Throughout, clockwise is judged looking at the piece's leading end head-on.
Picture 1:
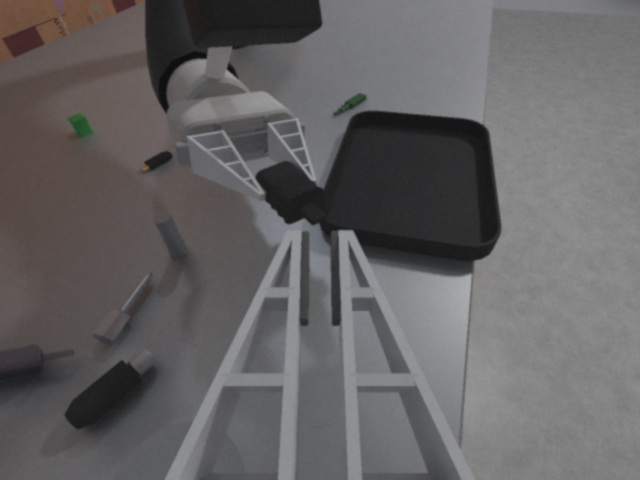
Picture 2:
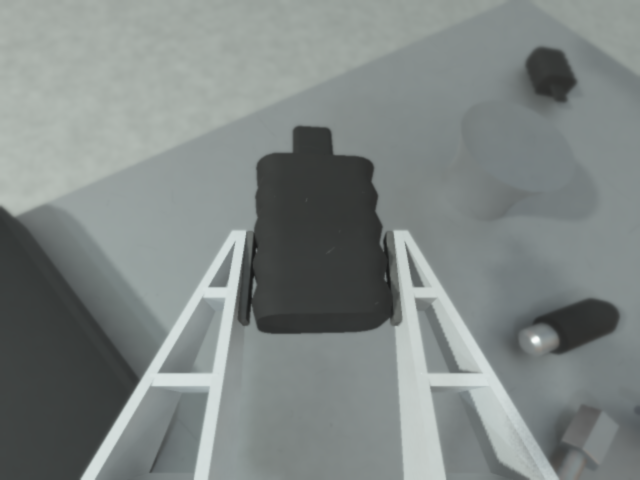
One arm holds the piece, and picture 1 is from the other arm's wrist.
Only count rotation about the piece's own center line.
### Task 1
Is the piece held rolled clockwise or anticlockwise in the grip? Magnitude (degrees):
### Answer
anticlockwise, 7°

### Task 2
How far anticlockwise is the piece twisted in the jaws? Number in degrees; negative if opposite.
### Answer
7
